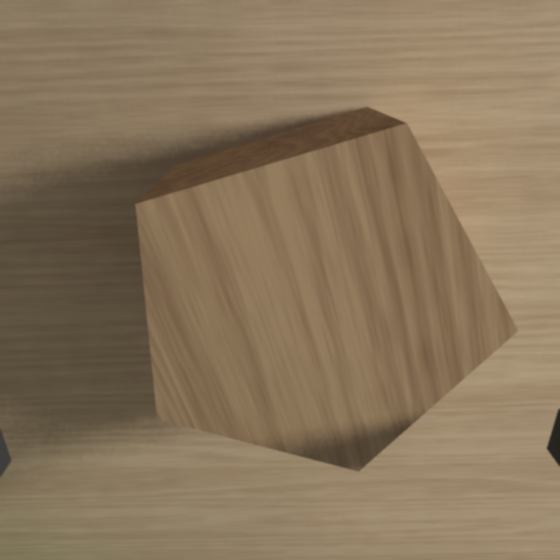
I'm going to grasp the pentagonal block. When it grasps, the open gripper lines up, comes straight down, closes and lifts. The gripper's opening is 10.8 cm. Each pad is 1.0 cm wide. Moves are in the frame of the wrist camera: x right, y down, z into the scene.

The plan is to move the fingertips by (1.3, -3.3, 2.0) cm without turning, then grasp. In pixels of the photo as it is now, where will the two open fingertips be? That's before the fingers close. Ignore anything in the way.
(110, 275) and (557, 266)

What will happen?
It's held firmly, and lifts cleanly.
